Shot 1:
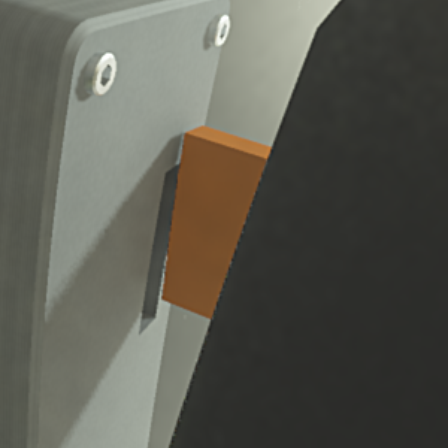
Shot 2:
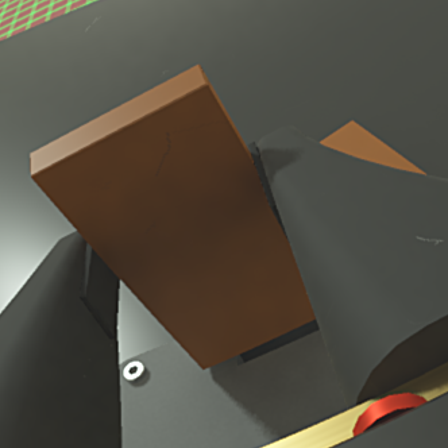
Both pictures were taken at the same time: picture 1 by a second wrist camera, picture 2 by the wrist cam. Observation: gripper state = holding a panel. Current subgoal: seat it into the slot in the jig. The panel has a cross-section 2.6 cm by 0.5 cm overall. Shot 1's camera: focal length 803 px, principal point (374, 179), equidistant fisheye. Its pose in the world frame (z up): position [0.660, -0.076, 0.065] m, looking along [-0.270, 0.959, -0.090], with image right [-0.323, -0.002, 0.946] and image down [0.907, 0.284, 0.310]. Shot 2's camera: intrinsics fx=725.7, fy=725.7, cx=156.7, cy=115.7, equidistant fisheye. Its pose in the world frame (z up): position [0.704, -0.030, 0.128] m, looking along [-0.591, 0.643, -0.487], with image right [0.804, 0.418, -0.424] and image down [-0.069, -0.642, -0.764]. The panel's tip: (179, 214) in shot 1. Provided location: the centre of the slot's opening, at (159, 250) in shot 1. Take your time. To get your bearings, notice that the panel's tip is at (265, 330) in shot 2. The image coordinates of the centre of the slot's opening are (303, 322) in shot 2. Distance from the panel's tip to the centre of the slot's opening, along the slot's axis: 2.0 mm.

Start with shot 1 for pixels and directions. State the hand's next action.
Swing the panel's back end 7° away from the viewer, pivoting on its tip. Move the panel 6 mm toward the bottom of the picture and 3 mm away from the viewer. Then slide it straight in.
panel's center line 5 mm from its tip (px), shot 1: (210, 225)
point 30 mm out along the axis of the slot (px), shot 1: (352, 319)
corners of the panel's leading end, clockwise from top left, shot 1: (183, 132), (201, 124), (177, 286), (160, 299)
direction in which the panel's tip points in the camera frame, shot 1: [-0.93, -0.29, 0.20]
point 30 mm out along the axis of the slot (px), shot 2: (244, 207)
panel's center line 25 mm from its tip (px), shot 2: (208, 252)
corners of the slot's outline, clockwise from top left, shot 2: (230, 340), (366, 278), (378, 301), (237, 365)
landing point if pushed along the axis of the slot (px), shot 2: (269, 336)
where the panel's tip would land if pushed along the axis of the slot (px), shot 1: (167, 209)
